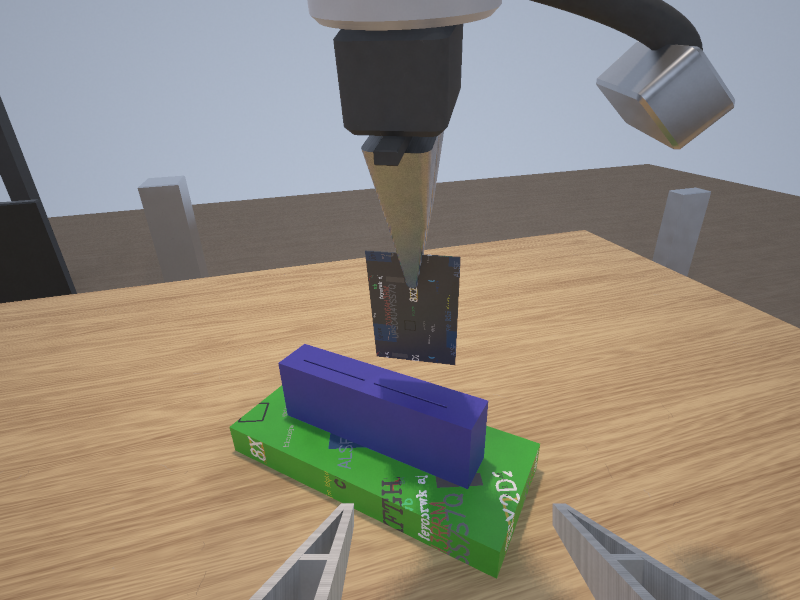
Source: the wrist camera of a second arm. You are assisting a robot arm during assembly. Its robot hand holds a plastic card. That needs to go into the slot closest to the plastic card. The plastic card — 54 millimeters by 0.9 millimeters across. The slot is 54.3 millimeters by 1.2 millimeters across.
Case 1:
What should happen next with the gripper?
Swing the plastic card's tail end 12° away from the viewer, pivoting on its bottom. Twist it 18° clockwise, as seen from its tail end. Shift the plastic card 4.8 mm to the left and 15.7 mm toward the viewer. Then push it straight in.

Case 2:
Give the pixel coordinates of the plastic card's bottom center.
(415,360)

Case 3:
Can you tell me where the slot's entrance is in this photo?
(408,394)

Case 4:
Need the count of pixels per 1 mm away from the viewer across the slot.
1.0

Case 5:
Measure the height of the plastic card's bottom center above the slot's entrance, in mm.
16.4 mm

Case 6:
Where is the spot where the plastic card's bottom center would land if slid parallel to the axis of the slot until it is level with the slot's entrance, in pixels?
(415,380)

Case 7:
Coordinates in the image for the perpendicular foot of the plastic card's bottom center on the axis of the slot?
(408,374)
